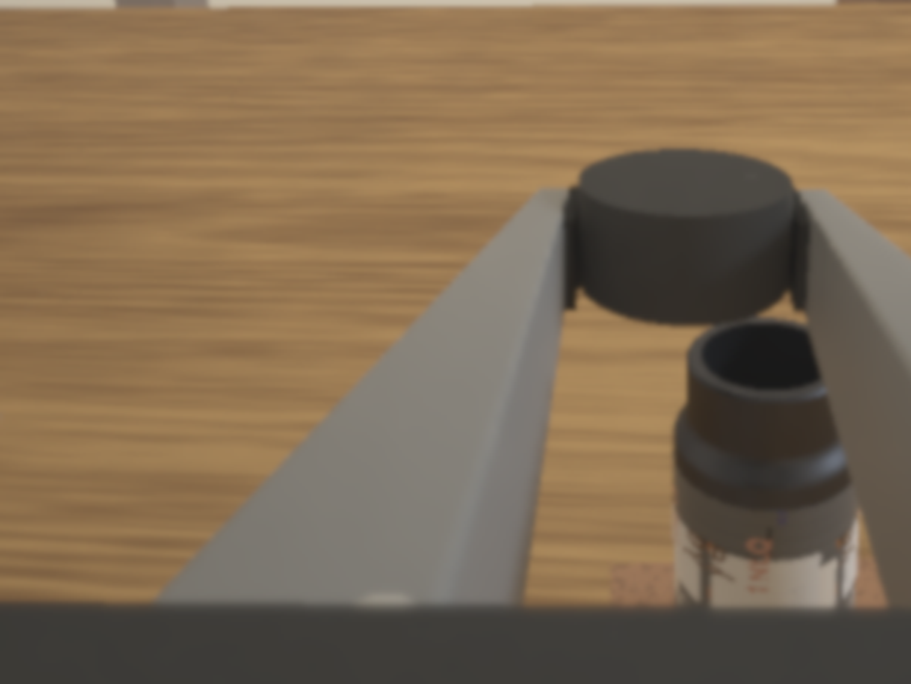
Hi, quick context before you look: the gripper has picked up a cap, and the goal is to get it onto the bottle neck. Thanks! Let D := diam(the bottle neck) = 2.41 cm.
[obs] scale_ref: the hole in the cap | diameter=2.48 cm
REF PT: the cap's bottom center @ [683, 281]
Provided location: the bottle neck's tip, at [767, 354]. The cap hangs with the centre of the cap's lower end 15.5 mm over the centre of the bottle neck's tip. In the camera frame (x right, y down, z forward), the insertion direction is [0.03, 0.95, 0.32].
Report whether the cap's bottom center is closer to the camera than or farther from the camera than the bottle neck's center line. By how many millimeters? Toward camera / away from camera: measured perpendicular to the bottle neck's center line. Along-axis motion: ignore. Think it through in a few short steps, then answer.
Bottom at [683, 281], bottle neck at [767, 354]
Gap along the axis ≈ 15.5 mm
Pushed straight on, it lands at [684, 379]
Its miss has a component of 26.2 px closer to the camera
Scale that way ≈ 3.64 px/mm
Offset = 26.2 / 3.64 = 7.2 mm
Answer: 7.2 mm closer

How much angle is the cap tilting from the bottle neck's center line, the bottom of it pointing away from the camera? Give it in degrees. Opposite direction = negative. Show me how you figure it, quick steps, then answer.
If it were straight, the cap would be seen about 63° from end-on
It's seen about 66° from end-on
Its top leans 66 - 63 = 3° farther from the camera, so its bottom points closer to the camera
Answer: -3

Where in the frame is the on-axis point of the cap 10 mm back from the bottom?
[684, 212]

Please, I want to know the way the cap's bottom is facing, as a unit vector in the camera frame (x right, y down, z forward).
[-0.01, 0.96, 0.27]

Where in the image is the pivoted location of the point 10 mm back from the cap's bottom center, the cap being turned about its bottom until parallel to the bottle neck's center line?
[682, 214]

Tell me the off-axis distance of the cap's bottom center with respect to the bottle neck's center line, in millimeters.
14.0

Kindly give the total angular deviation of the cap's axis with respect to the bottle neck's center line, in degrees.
3
